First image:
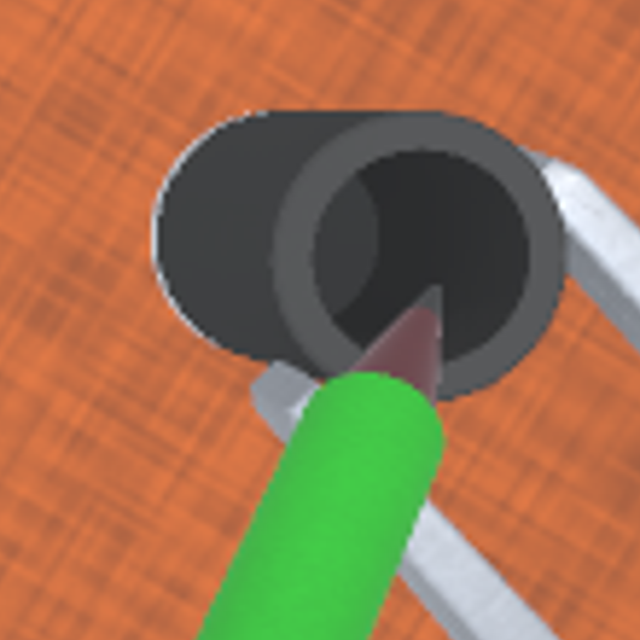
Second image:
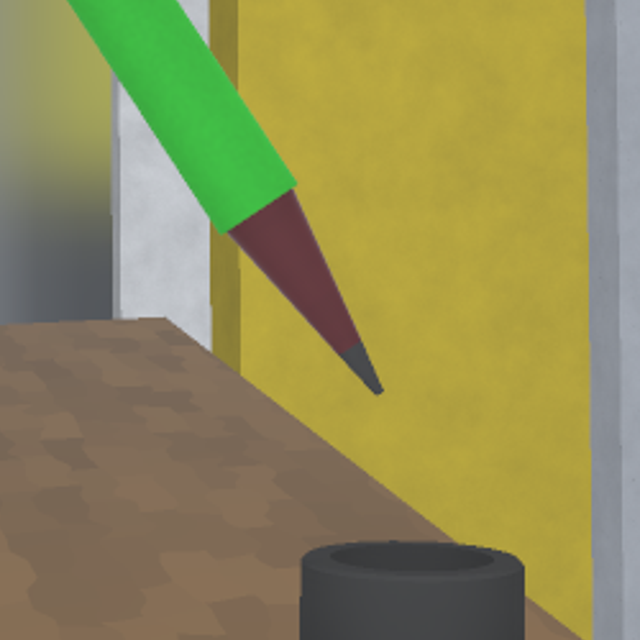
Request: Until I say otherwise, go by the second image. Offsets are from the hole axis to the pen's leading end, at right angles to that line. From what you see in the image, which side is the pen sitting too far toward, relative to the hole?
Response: The left
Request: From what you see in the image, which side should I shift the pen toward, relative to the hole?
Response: The right
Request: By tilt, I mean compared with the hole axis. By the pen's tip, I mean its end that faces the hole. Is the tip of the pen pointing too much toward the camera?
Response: No
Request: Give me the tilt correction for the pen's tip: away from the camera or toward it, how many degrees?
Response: Toward the camera, 4°
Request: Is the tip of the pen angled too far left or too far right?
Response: Too far right
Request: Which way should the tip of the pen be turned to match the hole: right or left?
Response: Left
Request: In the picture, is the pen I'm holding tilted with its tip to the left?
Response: No
